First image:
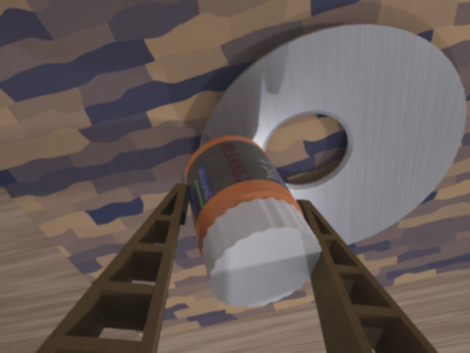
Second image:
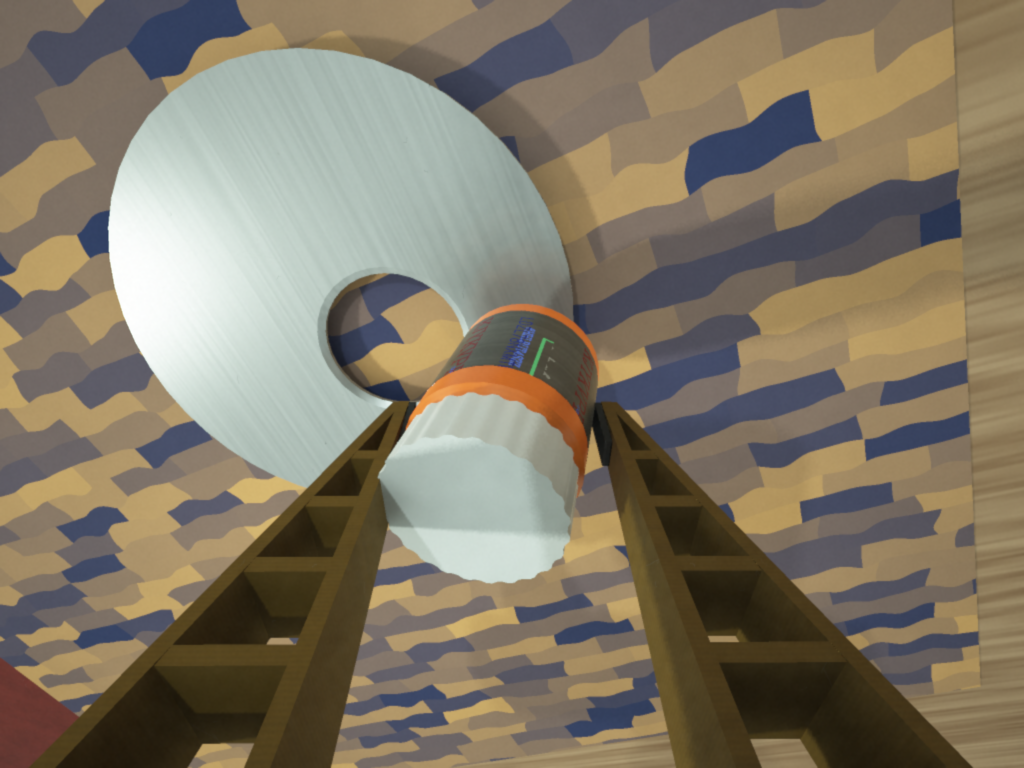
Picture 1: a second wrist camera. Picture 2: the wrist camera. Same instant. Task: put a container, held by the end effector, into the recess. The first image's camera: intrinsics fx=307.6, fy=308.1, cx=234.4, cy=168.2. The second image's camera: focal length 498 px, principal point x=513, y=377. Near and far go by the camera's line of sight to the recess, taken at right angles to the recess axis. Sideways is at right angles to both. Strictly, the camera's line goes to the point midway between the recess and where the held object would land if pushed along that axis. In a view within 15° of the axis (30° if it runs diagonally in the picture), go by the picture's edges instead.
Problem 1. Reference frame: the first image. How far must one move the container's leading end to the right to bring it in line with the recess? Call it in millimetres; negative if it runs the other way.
+36.2
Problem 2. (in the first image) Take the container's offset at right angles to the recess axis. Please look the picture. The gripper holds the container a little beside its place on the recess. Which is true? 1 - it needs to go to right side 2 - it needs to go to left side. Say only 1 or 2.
1
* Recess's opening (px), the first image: x=306, y=153
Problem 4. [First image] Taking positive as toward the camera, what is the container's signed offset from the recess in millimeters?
+16.4 mm
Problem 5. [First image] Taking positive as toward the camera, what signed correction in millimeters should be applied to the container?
-16.4 mm
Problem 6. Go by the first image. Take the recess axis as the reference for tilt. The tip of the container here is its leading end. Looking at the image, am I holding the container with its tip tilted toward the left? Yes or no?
Yes
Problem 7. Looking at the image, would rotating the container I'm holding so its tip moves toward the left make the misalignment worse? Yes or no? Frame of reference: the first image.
Yes
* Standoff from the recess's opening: 16.3 mm
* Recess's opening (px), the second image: x=394, y=343
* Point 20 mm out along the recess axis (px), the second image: x=371, y=375
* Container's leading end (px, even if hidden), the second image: x=529, y=365
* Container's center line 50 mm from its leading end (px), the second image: x=472, y=509
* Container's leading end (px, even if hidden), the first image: x=226, y=171
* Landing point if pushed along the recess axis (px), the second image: x=531, y=340
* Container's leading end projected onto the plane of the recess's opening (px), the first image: x=224, y=150
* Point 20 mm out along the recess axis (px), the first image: x=320, y=179
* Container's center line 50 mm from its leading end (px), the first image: x=265, y=266
